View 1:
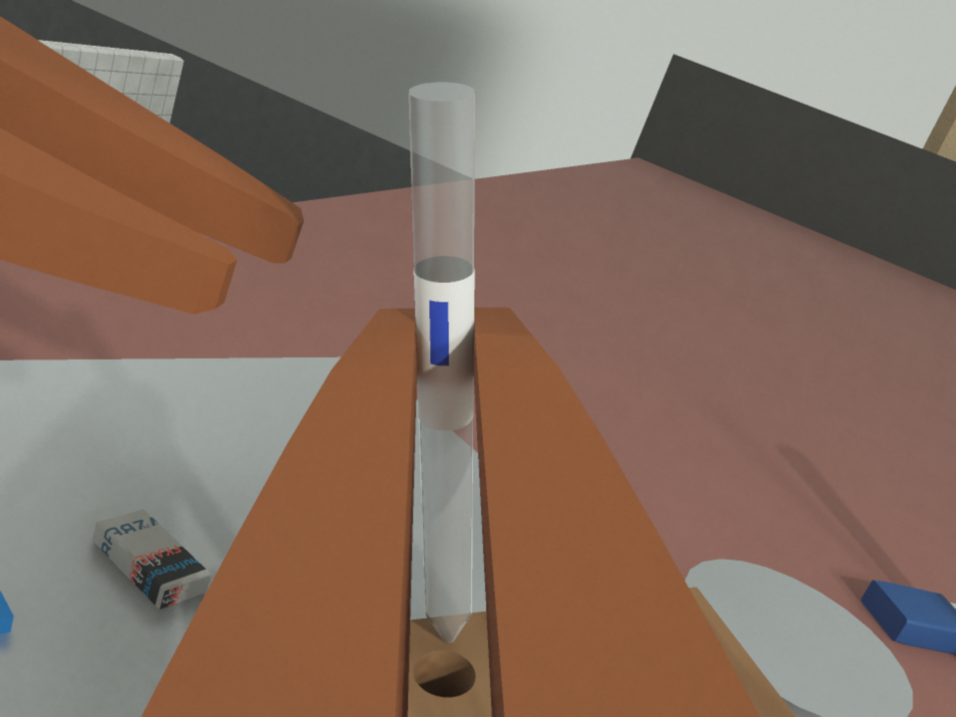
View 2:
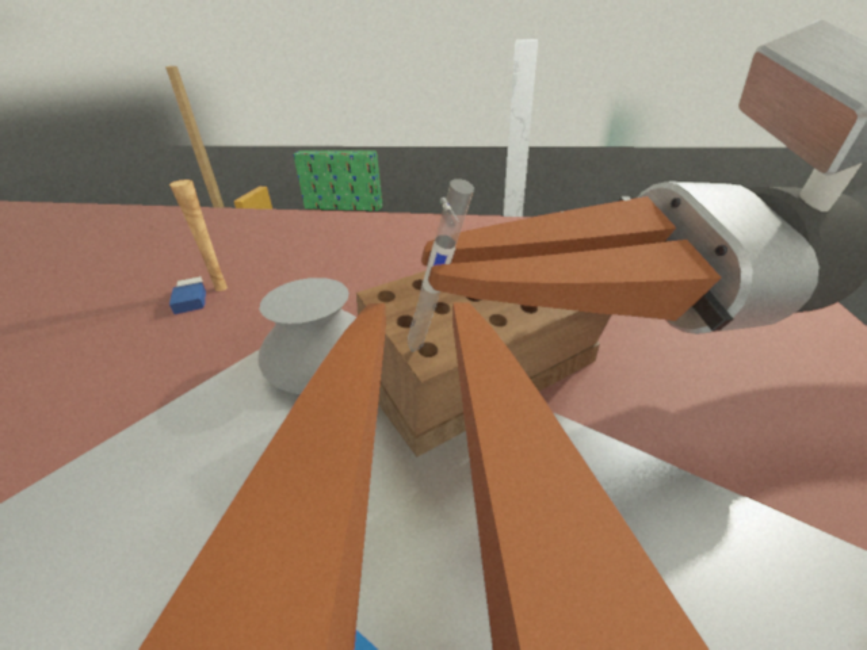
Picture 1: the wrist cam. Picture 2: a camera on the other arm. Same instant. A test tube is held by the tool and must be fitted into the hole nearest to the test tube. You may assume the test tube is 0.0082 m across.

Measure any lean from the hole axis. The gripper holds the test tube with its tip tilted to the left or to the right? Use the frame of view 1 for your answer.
The tip is tilted to the right.
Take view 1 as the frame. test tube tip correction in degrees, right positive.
-7
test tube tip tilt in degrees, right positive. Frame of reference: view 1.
7
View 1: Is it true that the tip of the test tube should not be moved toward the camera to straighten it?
No
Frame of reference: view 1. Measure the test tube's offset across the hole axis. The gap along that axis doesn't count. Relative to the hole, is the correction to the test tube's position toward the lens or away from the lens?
Toward the lens
